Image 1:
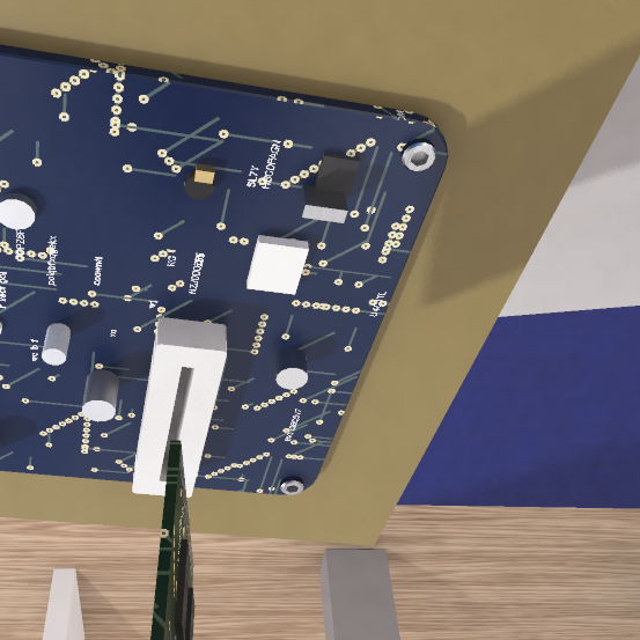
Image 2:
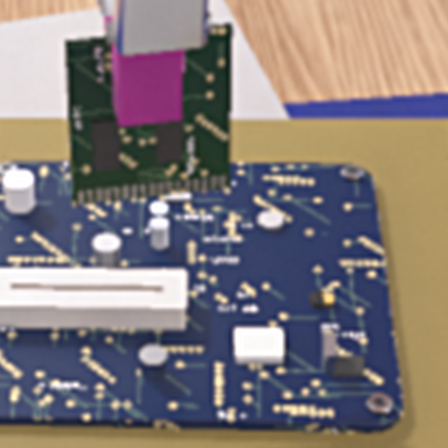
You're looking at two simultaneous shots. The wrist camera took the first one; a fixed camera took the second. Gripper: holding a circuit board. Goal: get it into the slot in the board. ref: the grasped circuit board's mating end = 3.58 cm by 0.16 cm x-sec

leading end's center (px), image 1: (183, 508)
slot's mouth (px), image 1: (175, 428)
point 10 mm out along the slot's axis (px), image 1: (173, 470)
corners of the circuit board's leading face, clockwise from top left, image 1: (170, 439), (181, 439), (193, 566), (184, 566)
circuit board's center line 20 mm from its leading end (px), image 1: (173, 627)
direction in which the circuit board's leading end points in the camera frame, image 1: [0.00, -0.67, 0.74]
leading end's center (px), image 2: (151, 195)
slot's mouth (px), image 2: (86, 287)
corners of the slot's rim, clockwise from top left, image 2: (10, 283), (163, 285), (163, 292), (9, 289)
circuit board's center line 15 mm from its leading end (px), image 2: (150, 141)
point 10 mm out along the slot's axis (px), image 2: (84, 255)
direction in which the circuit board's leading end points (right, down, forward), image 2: [0.05, 0.82, 0.57]
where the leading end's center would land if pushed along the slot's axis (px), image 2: (153, 289)
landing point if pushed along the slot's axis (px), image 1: (188, 376)

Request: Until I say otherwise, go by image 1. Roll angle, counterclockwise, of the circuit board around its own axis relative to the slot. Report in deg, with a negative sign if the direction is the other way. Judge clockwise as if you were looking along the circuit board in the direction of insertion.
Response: 11.2

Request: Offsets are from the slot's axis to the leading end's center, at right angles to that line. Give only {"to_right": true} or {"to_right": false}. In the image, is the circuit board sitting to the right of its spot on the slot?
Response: {"to_right": true}

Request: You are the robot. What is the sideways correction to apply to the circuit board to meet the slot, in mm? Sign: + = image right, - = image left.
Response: -2 mm

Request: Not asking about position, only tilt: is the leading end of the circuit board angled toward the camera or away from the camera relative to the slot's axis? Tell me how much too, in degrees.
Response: away, 0.3 degrees

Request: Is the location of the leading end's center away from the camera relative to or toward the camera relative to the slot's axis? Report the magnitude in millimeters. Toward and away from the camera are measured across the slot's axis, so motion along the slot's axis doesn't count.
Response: toward, 16 mm

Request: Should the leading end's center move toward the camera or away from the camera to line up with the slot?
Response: away

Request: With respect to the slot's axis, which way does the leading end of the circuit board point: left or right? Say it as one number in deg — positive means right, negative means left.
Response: 1.9

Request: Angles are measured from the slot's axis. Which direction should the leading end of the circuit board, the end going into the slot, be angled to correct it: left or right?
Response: left

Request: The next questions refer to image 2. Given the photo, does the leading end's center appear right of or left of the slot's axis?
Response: right

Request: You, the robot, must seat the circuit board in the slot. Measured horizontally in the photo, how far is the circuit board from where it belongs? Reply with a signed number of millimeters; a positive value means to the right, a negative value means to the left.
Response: +16 mm
